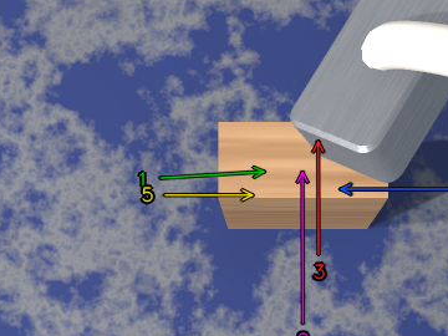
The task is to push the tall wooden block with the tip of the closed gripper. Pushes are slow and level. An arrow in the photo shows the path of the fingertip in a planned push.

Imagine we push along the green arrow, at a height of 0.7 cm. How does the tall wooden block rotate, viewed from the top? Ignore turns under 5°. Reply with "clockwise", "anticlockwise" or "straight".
clockwise
